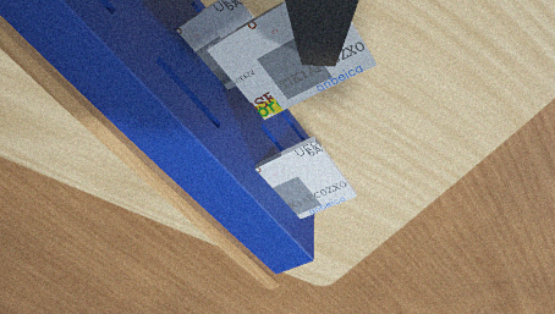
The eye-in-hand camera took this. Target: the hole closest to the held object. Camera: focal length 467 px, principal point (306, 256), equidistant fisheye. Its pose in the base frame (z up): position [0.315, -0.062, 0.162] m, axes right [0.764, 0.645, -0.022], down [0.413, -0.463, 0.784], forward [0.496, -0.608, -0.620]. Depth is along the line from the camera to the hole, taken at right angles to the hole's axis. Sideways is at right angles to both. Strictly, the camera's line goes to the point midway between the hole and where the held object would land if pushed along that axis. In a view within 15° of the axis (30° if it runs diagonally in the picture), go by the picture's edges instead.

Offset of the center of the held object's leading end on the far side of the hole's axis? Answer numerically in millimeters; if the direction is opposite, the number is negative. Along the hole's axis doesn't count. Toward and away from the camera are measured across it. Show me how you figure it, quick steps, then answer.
Leading end at (236, 84), hole at (189, 93)
Gap along the axis ≈ 11.7 mm
Pushed straight in, it lands at (201, 105)
Its miss has a component of 3.1 px away from the camera
Scale that way ≈ 1.9 px/mm
Offset = 3.1 / 1.9 = 1.6 mm
Final answer: +1.6

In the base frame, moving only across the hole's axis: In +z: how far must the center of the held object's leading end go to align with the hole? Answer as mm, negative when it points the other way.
0.0

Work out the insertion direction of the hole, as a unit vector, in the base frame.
[-0.31, -0.95, 0.00]

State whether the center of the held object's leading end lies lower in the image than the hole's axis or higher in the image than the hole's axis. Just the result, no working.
lower

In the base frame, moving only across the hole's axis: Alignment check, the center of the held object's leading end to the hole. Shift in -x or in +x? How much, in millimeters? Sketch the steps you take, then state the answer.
Move down in the image ≈ -4.3 mm, along [0.89, -0.29, 0.35]
Move away from the camera ≈ -1.6 mm, along [0.33, -0.11, -0.94]
x: -4.3 × 0.89 + -1.6 × 0.33 = -4.4 mm
Final answer: -x, 4.4 mm

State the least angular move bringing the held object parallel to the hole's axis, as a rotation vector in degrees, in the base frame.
[0, 0, 0]

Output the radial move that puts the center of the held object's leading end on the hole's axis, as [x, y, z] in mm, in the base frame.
[-4.4, 1.4, 0.0]

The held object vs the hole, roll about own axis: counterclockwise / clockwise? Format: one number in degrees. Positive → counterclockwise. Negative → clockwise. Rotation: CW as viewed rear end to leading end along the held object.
-1

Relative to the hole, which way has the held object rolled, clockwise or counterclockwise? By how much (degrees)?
clockwise, 1°

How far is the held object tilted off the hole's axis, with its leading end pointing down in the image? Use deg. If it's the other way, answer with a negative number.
0
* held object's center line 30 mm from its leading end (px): (344, 26)
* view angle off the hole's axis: 61°
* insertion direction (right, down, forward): [-0.85, 0.31, 0.42]
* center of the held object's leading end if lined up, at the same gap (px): (225, 70)
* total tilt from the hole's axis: 0°
